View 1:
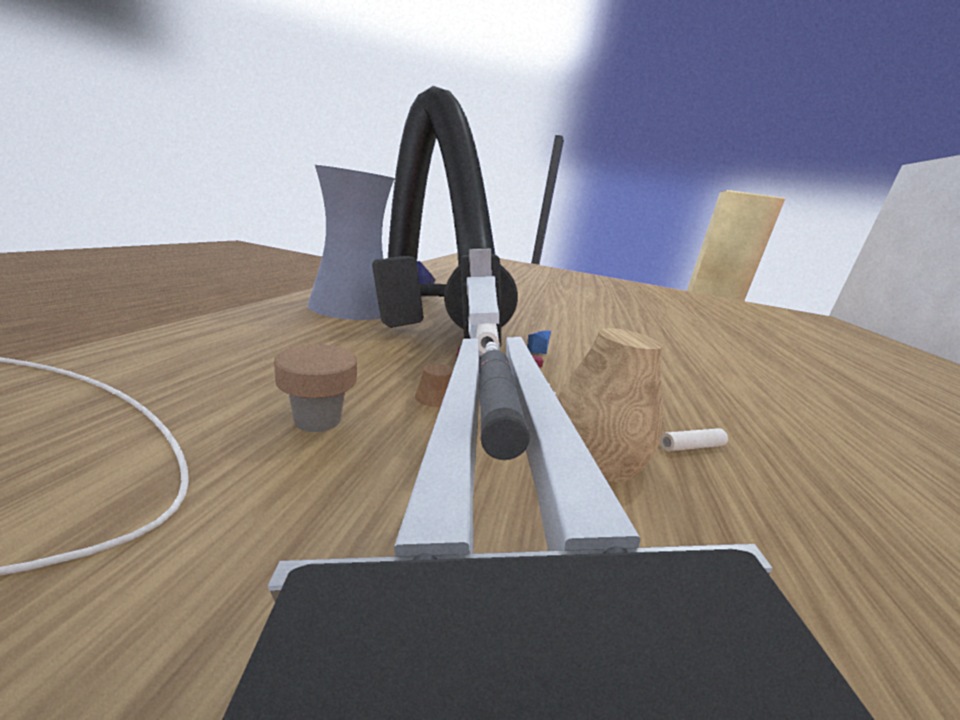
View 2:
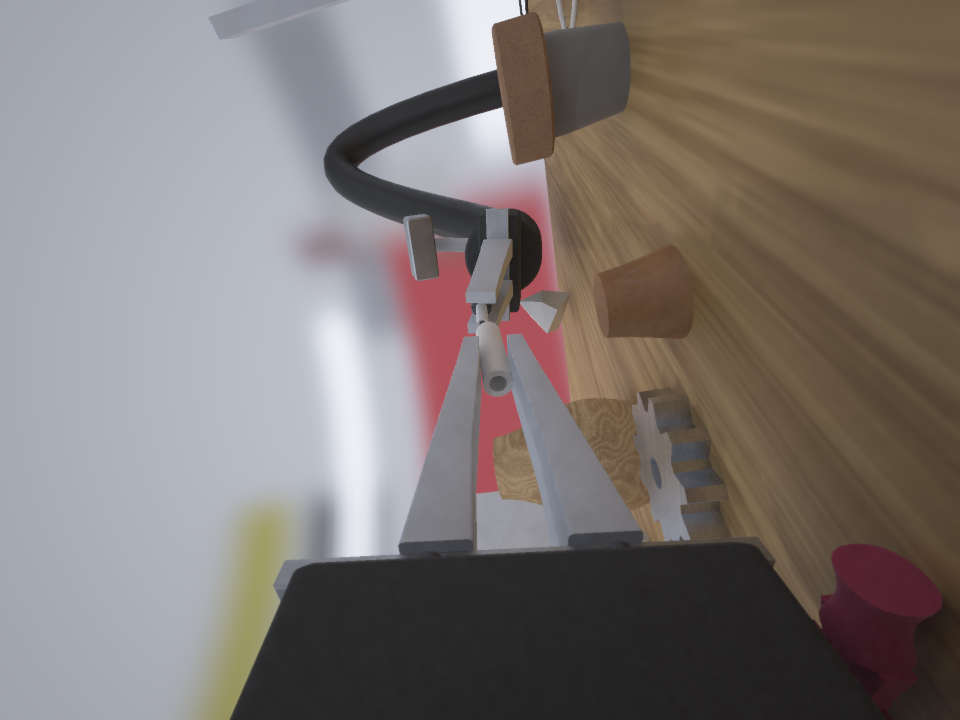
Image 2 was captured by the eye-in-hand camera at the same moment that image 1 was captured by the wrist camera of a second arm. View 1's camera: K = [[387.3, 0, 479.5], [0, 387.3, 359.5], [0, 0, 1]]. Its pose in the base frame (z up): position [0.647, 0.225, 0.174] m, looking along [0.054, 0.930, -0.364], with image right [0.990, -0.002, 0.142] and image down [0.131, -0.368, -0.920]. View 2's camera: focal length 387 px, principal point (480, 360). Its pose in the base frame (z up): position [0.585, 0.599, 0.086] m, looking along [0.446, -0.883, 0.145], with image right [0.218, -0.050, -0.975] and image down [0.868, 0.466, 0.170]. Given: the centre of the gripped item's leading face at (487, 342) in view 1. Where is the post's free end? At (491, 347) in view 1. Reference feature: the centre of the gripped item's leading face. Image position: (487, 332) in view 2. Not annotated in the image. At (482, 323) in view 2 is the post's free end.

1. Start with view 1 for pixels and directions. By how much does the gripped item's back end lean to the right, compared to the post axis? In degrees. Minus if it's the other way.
1
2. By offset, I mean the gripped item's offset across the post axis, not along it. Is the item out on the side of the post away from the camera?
Yes
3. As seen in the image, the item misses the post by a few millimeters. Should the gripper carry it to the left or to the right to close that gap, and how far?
To the right, 1.8 mm
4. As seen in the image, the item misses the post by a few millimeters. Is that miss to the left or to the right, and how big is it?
To the left, 1.8 mm
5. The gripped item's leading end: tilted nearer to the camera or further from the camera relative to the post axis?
Nearer
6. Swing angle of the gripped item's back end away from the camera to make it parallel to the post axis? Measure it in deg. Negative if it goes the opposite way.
-3
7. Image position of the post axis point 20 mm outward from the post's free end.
(489, 337)
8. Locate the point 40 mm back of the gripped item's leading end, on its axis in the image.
(486, 328)
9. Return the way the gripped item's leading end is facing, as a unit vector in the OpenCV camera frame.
[-0.01, 0.26, -0.97]
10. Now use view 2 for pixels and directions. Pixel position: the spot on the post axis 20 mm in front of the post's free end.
(483, 337)
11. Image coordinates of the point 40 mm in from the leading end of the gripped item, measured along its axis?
(495, 371)
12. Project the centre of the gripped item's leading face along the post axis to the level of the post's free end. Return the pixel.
(486, 320)
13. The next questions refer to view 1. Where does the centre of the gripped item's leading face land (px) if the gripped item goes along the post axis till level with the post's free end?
(488, 351)
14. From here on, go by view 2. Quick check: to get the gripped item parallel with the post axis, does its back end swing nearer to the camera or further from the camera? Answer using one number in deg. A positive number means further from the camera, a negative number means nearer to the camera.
-1
